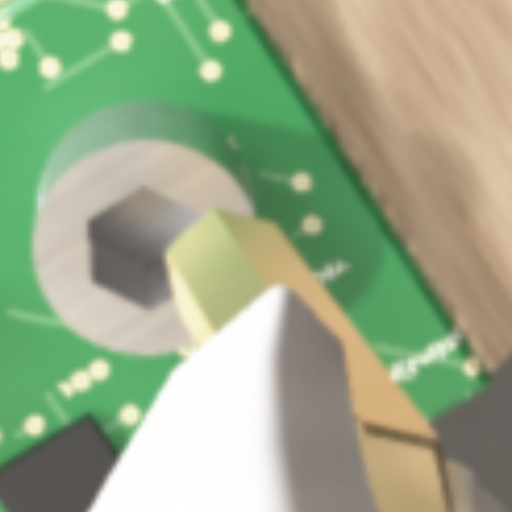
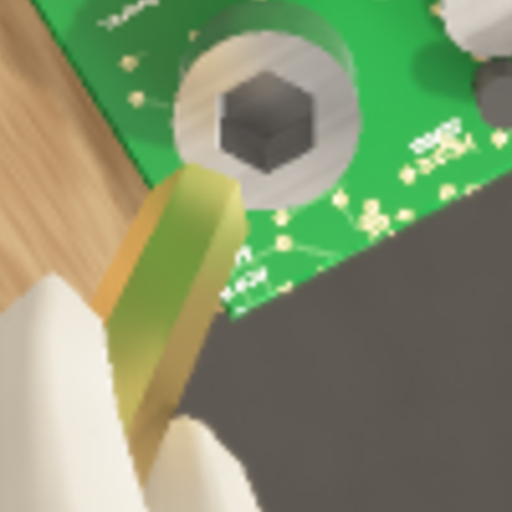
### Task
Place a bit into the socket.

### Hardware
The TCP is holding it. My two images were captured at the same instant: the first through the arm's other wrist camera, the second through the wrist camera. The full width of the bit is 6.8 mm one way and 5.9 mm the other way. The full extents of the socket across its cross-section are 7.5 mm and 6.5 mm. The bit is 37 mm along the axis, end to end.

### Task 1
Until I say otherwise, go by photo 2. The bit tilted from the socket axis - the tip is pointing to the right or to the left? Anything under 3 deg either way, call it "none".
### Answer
right

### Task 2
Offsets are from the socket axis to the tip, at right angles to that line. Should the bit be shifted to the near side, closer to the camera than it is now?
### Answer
Yes

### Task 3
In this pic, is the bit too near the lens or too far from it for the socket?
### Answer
Too far

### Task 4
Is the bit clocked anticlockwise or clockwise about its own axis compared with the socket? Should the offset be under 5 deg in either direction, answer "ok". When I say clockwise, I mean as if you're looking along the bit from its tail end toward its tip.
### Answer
anticlockwise

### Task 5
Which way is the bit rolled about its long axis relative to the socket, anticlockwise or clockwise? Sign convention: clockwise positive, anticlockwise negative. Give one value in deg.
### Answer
-11

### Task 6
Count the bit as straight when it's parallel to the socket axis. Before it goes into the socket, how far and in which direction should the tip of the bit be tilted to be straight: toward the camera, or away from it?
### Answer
3° away from the camera

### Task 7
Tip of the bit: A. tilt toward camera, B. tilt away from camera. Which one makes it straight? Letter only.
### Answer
B

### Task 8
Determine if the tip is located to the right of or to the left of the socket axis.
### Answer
left

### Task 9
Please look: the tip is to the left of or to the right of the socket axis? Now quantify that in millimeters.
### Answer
4.0 mm left
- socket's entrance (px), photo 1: [146, 248]
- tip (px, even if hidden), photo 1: [225, 265]
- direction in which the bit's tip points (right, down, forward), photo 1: [-0.21, -0.23, 0.95]
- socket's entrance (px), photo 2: [266, 122]
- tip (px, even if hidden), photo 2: [199, 208]
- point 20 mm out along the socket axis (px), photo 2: [264, 218]
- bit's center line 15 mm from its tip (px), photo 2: [156, 300]
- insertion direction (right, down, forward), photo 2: [0.07, -0.32, 0.94]
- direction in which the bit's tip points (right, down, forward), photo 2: [0.21, -0.36, 0.91]
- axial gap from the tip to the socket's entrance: 11.3 mm
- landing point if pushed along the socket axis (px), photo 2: [205, 155]
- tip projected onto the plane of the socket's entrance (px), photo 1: [218, 206]
